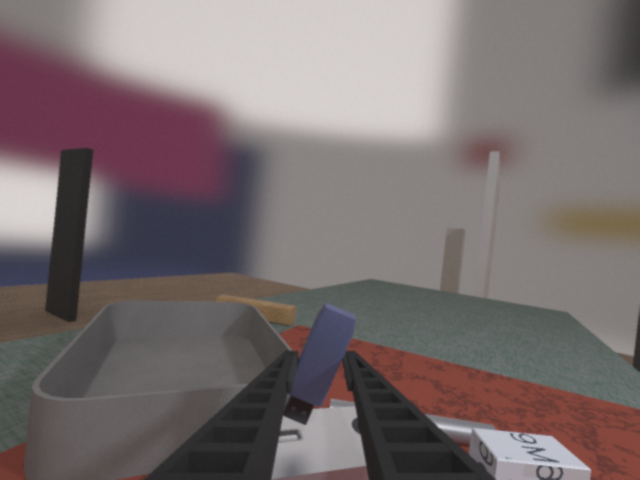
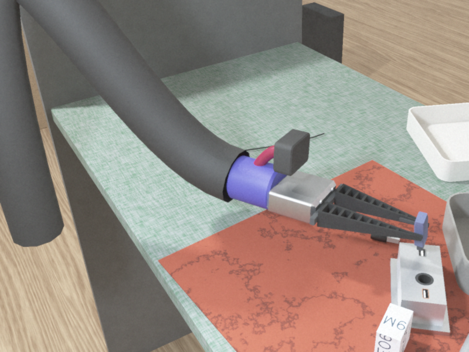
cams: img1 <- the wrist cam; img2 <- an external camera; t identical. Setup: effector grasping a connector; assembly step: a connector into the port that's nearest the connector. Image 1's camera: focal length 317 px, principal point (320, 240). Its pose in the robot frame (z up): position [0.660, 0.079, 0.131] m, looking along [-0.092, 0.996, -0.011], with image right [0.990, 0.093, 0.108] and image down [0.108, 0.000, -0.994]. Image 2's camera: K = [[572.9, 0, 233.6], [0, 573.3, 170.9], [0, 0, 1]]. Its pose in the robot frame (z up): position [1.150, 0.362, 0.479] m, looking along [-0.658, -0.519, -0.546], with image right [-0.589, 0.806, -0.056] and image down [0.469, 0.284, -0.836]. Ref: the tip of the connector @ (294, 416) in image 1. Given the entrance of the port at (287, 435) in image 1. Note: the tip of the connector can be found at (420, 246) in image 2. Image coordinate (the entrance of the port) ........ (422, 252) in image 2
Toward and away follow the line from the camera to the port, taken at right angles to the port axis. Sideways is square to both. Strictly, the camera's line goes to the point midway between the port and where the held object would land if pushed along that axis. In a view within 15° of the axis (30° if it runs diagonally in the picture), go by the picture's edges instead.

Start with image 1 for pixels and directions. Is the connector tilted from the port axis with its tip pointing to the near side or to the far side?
far side

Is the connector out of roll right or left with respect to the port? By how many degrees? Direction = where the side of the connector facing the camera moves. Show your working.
Across its tip, its midline runs from (283, 411) to (306, 421)
Matched to the port, that would run from (283, 414) to (306, 419)
So it's rolled about 18° left
Answer: 18° left

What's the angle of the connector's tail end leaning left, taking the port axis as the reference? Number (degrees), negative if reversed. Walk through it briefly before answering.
Tip at (294, 416)
50 mm back along its center line: (337, 317)
If it were straight, that would be at (306, 308)
The difference has a component of 31.6 px right
At about 2.2 px/mm, that's 31.6 / 2.2 = 14.4 mm
Its tail end leans asin(14.4 / 50) = 17° that way, so its tip points left
Answer: -17
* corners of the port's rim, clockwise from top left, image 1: (273, 431), (298, 429), (301, 438), (275, 441)
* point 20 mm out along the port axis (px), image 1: (291, 392)
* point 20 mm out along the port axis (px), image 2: (424, 238)
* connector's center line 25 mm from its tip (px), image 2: (421, 233)
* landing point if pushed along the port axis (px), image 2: (419, 253)
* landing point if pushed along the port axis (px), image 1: (292, 438)
